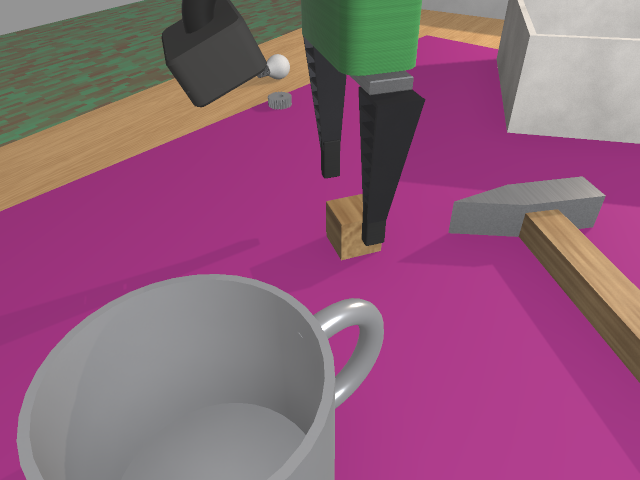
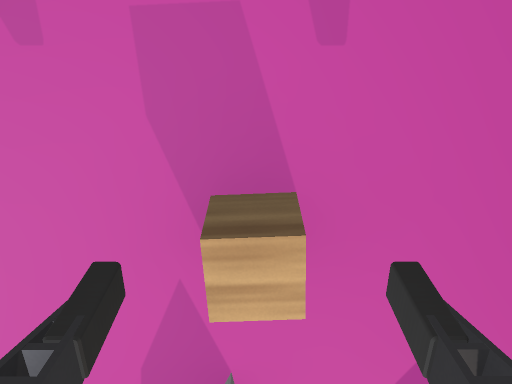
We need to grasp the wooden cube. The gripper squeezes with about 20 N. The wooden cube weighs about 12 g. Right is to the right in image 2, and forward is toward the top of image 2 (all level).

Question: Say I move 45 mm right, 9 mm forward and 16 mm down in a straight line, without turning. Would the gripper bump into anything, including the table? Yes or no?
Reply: Yes
